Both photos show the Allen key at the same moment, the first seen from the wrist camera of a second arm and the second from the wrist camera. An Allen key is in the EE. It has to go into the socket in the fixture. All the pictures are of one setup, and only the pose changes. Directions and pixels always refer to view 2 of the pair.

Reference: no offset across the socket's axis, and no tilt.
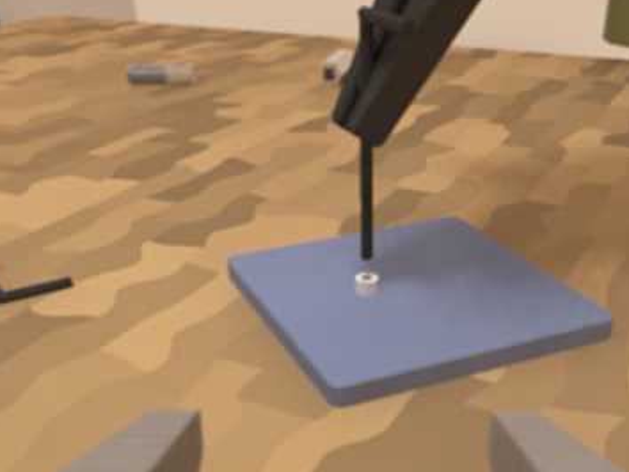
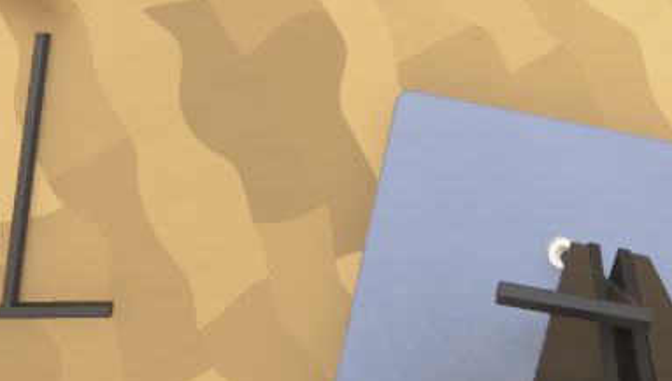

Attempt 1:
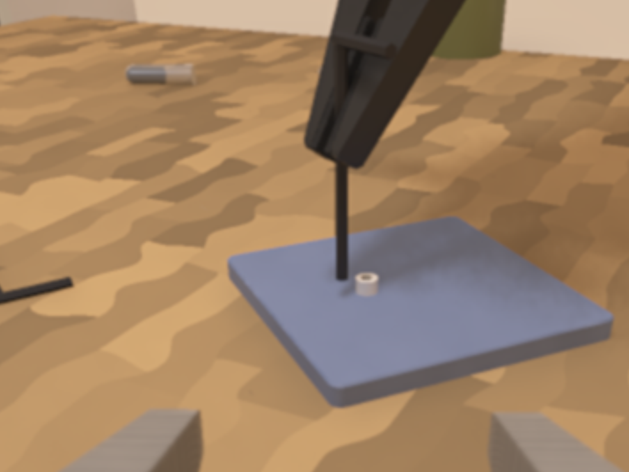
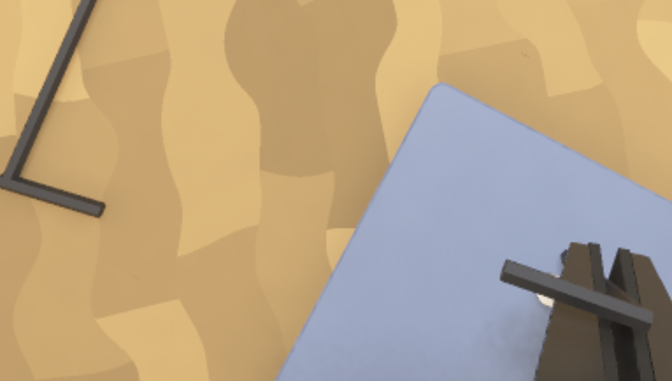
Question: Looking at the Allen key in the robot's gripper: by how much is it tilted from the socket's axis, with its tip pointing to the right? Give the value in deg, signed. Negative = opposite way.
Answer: 0

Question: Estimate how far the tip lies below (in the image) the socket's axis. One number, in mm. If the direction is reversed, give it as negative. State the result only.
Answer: -7

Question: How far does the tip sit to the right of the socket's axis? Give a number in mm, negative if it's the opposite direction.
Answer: 3

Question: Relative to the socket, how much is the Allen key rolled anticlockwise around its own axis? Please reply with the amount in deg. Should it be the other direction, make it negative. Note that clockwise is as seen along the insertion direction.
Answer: 8
